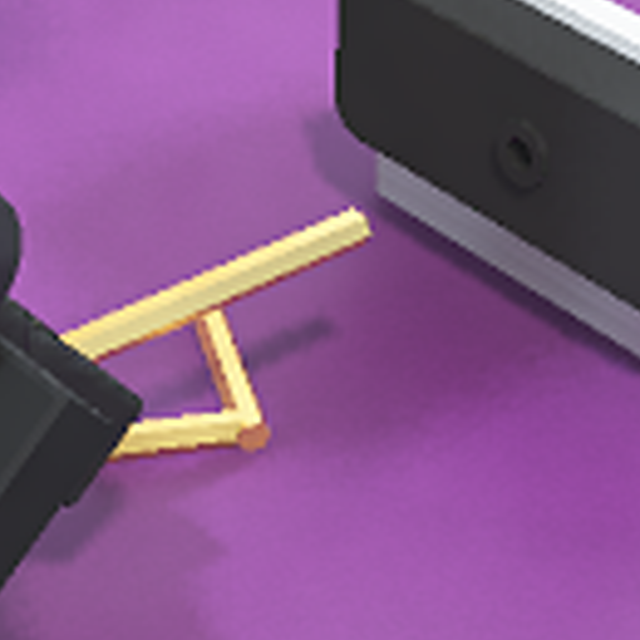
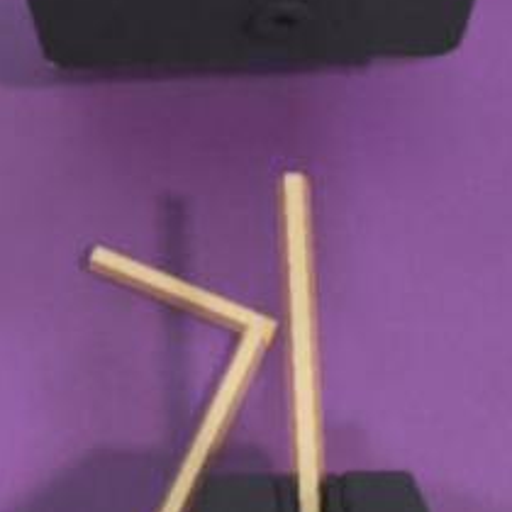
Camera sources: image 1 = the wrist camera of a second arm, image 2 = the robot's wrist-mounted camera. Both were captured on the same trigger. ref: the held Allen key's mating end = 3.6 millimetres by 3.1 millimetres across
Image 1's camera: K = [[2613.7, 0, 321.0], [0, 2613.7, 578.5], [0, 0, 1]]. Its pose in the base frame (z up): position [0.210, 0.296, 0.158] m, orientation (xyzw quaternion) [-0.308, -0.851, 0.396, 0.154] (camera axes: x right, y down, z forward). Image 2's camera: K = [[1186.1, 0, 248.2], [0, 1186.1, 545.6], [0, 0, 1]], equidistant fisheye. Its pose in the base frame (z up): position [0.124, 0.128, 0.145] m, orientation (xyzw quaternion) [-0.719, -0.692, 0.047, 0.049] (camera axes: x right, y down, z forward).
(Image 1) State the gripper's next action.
It's lined up and straight, so push it straight in.

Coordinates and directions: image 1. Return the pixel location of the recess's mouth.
(519, 154)

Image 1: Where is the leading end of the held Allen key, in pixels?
(360, 226)

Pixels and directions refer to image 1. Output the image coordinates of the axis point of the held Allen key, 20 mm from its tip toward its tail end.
(196, 298)

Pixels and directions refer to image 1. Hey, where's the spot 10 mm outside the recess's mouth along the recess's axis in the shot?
(445, 187)

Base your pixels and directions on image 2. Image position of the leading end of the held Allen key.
(292, 178)

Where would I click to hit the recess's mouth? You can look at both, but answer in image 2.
(282, 23)

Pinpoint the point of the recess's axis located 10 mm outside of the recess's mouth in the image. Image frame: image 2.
(287, 93)

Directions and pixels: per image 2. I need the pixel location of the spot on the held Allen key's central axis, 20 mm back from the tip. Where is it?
(301, 345)

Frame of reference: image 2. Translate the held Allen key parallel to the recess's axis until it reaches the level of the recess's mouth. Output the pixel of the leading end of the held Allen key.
(283, 23)

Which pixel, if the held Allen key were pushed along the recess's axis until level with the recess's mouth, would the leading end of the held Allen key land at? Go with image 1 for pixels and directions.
(519, 156)
